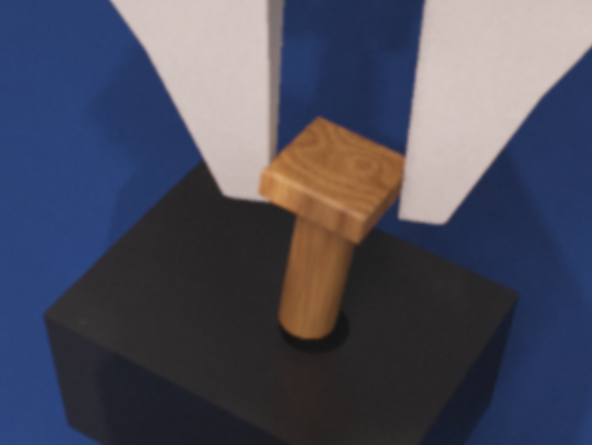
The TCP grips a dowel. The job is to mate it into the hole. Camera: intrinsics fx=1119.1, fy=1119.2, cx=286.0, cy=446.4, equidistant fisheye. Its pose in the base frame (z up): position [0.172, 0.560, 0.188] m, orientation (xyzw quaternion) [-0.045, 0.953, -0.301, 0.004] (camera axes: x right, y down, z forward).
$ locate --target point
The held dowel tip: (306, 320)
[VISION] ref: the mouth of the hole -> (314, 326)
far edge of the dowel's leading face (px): (307, 303)
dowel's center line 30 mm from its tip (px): (336, 183)
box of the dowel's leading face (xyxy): [283, 303, 329, 337]
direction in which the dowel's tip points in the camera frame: [-0.13, 0.59, 0.80]
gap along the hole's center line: 2.1 mm
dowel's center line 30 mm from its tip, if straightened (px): (313, 184)
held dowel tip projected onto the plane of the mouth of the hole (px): (306, 328)

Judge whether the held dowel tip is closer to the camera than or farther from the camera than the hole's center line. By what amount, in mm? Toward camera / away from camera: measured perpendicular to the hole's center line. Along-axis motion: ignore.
closer, 0.6 mm

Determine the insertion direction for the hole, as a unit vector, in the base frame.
[0.00, 0.00, -1.00]

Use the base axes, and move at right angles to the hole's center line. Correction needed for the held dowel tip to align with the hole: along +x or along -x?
-x

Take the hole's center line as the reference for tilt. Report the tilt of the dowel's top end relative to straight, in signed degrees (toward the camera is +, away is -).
-2°

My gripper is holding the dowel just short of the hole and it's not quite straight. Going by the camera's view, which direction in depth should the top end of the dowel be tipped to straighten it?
Toward the camera

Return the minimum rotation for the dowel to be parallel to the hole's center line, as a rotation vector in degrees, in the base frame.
[-2, 6, 0]

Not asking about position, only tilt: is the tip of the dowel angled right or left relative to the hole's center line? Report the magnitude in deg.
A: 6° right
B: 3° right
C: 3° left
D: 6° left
D

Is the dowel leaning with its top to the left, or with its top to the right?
Top to the right

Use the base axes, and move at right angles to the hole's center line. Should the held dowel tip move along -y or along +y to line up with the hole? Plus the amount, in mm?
-y, 0.7 mm
